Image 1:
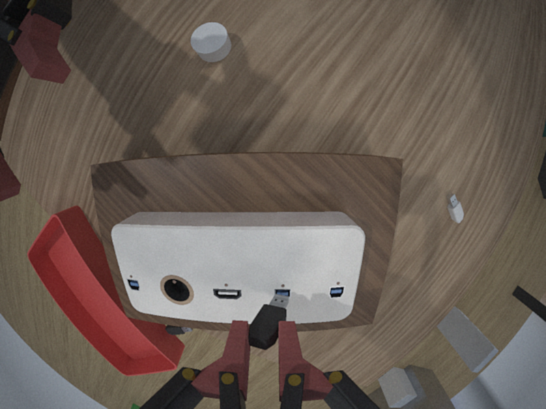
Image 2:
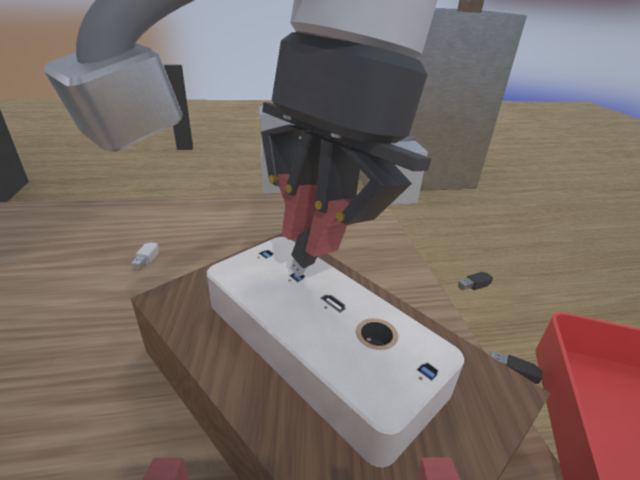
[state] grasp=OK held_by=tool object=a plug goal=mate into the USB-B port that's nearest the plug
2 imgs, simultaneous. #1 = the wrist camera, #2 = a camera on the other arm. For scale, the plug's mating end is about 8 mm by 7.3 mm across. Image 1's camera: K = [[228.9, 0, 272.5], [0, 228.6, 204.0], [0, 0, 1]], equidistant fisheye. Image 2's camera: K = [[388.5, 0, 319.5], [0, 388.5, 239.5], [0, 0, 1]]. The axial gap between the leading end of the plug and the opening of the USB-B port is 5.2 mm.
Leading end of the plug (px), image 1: (282, 299)
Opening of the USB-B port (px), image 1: (282, 294)
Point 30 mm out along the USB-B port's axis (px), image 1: (285, 330)
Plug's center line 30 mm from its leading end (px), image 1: (262, 335)
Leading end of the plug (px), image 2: (298, 270)
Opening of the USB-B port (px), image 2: (297, 276)
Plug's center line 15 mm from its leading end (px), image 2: (303, 256)
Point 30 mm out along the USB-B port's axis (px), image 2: (298, 236)
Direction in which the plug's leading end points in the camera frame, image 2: [-0.27, 0.63, 0.72]
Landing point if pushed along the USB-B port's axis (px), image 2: (298, 276)
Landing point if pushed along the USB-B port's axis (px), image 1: (281, 294)

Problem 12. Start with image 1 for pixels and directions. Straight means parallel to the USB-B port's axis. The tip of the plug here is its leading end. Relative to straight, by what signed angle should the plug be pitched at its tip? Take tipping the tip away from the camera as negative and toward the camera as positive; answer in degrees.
+2.5°

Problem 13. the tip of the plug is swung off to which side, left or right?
right

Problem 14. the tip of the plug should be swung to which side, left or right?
left

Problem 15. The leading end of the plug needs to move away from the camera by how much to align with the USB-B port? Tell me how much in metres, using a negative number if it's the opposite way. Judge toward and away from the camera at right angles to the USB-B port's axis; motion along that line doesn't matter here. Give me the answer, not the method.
+0.0003

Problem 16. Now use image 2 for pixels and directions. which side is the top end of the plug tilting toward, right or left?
right
